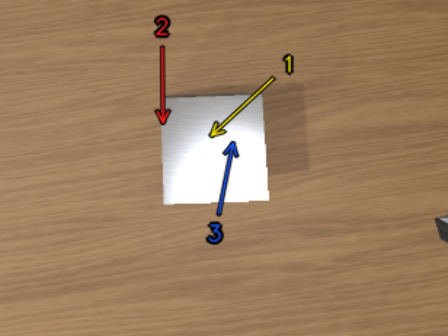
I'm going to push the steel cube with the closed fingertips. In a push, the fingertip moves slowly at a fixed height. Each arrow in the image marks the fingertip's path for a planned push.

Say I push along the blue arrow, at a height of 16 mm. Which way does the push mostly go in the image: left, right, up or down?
up

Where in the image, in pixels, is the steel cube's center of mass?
(209, 141)

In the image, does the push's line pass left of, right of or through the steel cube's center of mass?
Right of it

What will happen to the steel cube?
It slides, and turns counterclockwise by about 35° (seen from above).
